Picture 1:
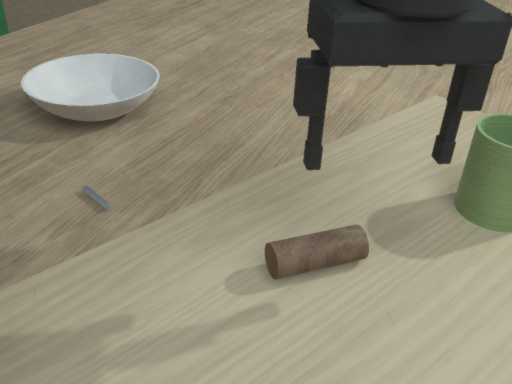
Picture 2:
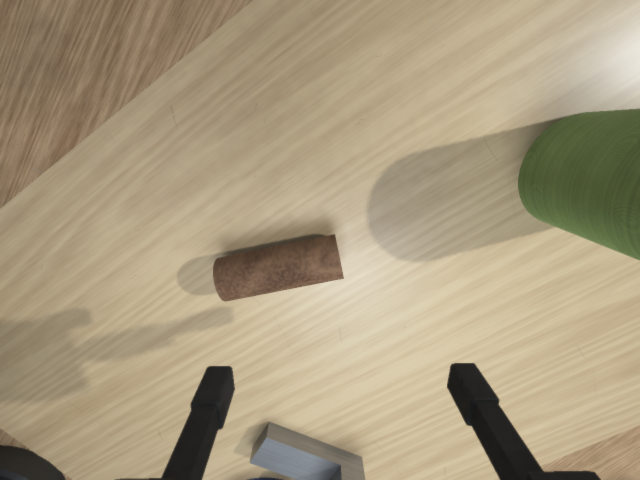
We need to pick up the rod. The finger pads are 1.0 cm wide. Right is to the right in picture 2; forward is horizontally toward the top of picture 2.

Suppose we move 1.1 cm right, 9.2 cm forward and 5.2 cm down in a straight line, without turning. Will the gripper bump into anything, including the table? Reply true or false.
false
